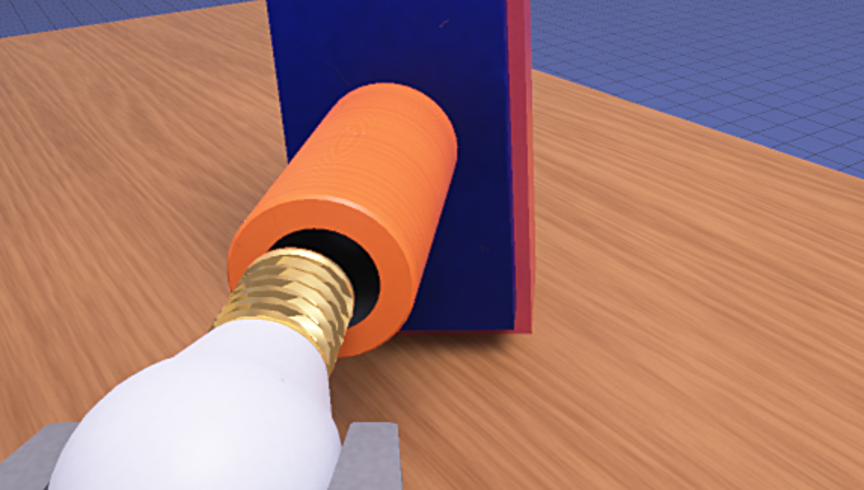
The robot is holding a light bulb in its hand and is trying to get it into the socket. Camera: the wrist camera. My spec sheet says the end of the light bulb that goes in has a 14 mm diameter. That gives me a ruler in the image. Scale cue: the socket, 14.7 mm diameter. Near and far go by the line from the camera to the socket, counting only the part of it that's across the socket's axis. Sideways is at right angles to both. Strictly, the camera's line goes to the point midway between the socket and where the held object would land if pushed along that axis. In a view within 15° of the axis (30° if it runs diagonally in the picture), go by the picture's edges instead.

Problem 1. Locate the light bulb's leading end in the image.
(299, 293)
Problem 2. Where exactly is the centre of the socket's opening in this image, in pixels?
(320, 281)
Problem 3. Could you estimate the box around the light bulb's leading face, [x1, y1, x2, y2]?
[243, 246, 354, 337]
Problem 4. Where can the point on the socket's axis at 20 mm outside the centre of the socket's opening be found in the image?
(266, 386)
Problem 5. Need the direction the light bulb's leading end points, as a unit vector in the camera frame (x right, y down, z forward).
[0.00, -0.42, 0.91]
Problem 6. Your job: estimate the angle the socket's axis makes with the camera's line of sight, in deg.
35
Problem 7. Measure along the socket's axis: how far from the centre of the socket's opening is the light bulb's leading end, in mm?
1.7 mm
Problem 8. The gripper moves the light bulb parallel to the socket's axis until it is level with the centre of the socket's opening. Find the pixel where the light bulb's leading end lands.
(303, 285)
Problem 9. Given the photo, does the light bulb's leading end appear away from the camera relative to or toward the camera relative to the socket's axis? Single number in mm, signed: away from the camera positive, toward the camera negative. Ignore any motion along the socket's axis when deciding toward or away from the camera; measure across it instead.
+1.6
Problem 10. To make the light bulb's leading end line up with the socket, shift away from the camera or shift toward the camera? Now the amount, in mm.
1.6 mm toward
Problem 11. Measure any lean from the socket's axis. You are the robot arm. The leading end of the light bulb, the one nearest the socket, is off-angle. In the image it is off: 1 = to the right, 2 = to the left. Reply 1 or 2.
2
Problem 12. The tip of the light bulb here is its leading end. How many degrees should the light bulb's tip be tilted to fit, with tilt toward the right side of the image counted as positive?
2°
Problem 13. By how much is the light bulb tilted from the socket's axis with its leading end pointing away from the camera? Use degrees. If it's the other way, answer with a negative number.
-4
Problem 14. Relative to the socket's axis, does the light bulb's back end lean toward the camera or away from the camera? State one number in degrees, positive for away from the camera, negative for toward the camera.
+4
